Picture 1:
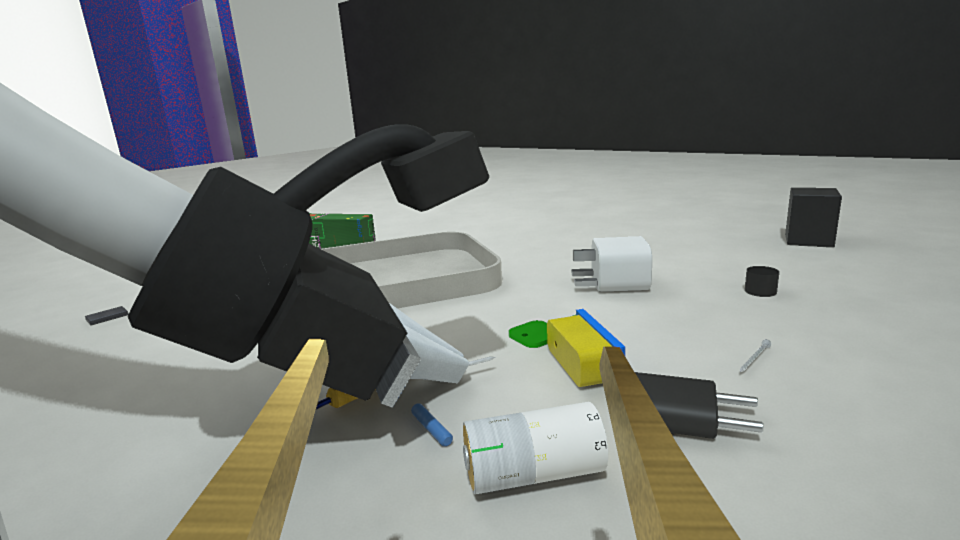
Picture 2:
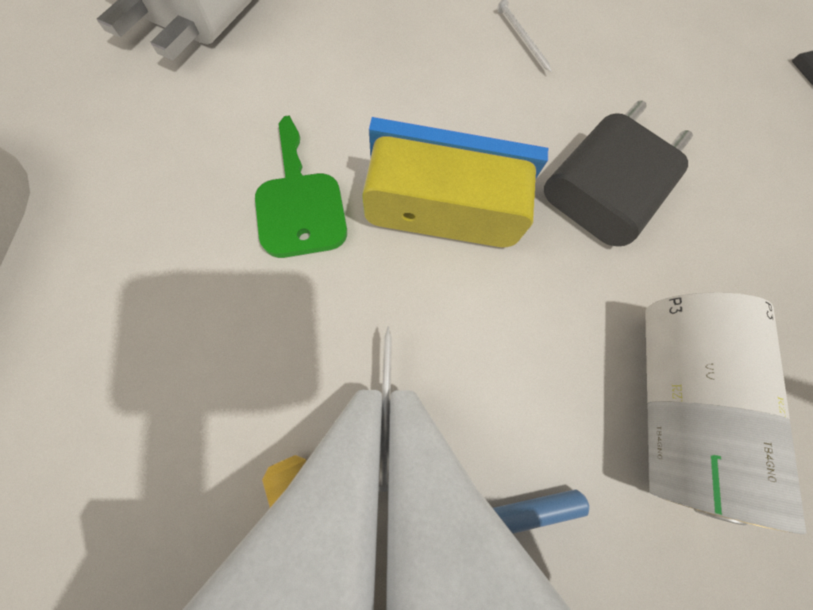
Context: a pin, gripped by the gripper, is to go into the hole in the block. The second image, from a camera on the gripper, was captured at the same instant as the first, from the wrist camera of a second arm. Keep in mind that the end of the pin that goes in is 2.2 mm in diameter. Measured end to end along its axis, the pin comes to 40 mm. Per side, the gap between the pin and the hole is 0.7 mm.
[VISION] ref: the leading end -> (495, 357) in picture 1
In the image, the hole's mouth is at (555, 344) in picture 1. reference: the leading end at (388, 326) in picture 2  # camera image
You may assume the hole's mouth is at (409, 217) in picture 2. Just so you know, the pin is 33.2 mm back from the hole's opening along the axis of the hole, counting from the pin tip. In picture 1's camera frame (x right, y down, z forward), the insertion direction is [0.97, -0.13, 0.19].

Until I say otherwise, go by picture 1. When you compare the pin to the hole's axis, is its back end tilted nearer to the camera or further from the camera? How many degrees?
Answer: 7 degrees nearer

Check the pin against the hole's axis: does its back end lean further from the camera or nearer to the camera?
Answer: nearer

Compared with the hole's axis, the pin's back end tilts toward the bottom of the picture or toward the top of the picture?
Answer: down

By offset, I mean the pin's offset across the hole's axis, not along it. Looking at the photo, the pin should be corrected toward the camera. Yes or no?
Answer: Yes

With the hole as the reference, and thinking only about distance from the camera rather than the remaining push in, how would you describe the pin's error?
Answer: Further from the camera than the target
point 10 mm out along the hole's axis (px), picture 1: (537, 347)
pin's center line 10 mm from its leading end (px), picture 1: (478, 361)
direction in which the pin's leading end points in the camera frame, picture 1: [0.93, -0.18, 0.32]
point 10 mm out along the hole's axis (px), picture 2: (403, 247)
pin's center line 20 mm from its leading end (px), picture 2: (386, 402)
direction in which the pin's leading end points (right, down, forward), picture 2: [0.01, -0.96, 0.28]
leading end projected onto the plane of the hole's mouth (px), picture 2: (407, 220)
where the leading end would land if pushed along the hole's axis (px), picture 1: (555, 347)

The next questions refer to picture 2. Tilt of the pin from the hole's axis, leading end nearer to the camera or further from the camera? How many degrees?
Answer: 1 degree nearer
